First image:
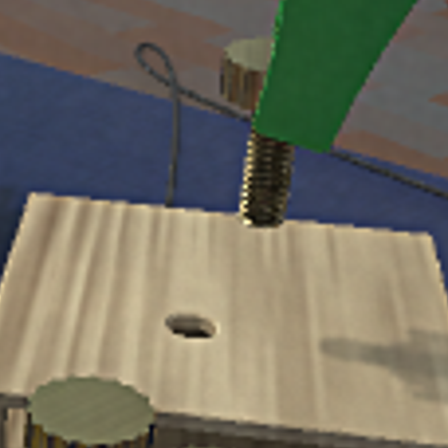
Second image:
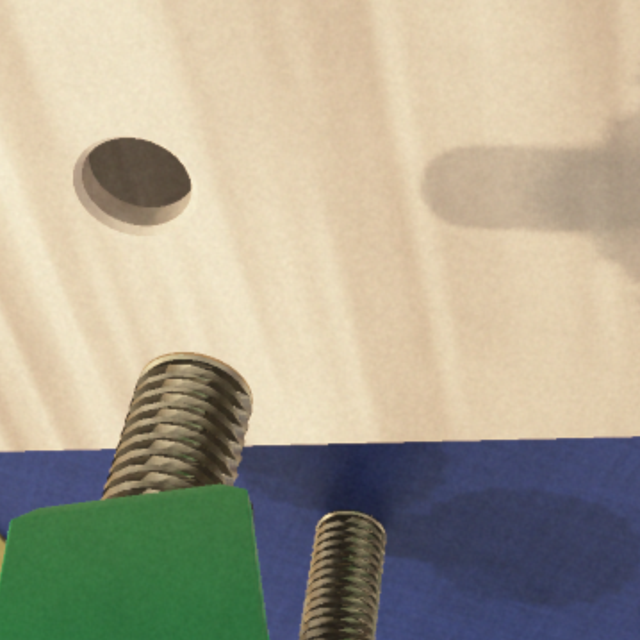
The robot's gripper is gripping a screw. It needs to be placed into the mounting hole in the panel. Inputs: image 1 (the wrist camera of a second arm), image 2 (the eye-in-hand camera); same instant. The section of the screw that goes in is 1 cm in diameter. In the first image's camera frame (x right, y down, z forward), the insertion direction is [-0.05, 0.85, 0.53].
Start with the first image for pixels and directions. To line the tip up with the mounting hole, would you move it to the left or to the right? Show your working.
Tip at (261, 219), mounting hole at (192, 324)
Gap along the axis ≈ 27.2 mm
Pushed straight in, it lands at (243, 332)
Its miss has a component of 51.2 px to the right
Scale that way ≈ 4.55 px/mm
Offset = 51.2 / 4.55 = 11.3 mm
Answer: left
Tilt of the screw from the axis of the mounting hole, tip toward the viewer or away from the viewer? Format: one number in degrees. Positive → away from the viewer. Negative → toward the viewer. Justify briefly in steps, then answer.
If it were straight, the screw would be seen about 66° from end-on
It's seen about 66° from end-on
Its rear end leans 66 - 66 = 0°
Answer: 0
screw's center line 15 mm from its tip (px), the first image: (270, 152)
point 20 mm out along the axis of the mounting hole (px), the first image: (204, 243)
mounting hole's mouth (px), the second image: (134, 187)
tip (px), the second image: (195, 390)
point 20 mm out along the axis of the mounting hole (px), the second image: (86, 330)
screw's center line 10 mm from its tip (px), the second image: (170, 485)
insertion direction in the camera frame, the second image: [0.19, -0.66, 0.72]
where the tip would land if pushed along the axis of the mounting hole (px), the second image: (247, 184)
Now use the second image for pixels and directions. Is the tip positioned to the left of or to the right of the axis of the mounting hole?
right
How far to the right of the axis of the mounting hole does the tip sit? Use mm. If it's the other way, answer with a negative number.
10.3
